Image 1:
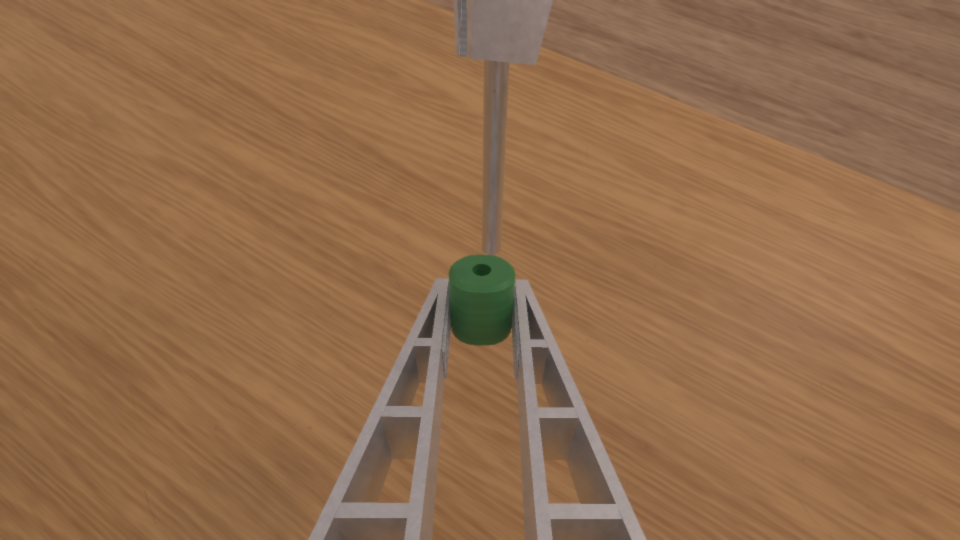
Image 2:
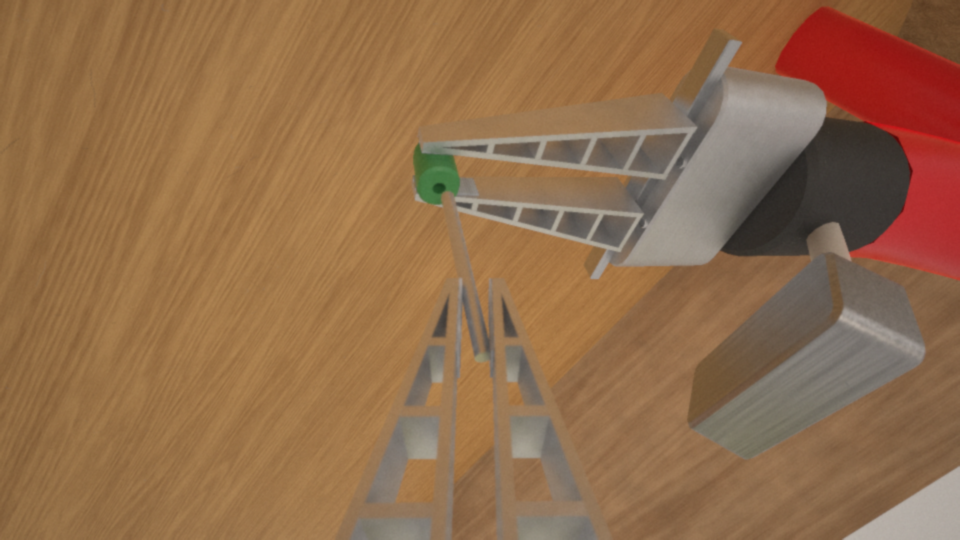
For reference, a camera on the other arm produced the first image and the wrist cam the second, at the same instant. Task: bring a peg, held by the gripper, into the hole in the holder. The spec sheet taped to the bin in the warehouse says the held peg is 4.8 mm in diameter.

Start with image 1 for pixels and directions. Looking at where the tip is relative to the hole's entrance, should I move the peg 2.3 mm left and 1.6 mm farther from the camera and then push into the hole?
Yes. It's already straight, so go ahead.
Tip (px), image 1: (491, 249)
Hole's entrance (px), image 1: (481, 269)
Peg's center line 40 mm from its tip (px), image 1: (496, 78)
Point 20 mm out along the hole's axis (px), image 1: (482, 202)
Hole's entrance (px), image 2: (439, 188)
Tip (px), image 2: (447, 196)
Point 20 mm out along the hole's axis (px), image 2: (446, 224)
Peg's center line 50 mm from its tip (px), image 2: (472, 307)
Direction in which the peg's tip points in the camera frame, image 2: [-0.20, -0.73, 0.65]
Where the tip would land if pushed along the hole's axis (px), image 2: (444, 183)
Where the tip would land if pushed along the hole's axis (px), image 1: (490, 273)
